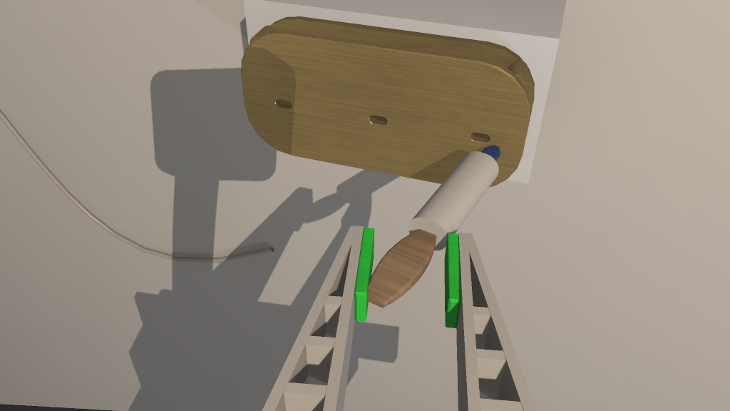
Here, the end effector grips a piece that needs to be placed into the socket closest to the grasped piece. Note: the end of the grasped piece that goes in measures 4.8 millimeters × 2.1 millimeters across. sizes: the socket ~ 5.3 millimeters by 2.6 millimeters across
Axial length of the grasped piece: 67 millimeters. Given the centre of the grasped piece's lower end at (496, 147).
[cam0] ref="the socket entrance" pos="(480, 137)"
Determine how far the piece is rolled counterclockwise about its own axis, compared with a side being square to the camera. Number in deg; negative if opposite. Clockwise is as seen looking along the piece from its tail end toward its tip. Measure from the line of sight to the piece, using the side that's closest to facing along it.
24
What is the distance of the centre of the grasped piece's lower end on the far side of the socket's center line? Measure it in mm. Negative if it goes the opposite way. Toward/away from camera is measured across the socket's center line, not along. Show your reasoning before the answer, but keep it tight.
Tip at (496, 147), socket at (480, 137)
Gap along the axis ≈ 0.4 mm
Pushed straight in, it lands at (496, 146)
Its miss has a component of 4.0 px to the far side
Scale that way ≈ 3.1 px/mm
Offset = 4.0 / 3.1 = 1.3 mm
Answer: 1.3
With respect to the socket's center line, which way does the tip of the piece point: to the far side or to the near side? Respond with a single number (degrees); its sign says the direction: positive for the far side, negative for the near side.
-2
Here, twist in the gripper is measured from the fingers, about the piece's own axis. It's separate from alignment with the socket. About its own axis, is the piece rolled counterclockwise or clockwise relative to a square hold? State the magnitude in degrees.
0 degrees
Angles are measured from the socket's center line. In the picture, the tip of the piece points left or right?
right
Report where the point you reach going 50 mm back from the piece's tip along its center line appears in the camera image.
(412, 253)
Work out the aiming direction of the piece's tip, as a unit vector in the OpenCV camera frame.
[0.51, -0.54, 0.67]
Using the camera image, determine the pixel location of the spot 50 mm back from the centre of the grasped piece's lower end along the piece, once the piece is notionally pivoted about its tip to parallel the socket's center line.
(462, 268)
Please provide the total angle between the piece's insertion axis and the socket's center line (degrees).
13 degrees
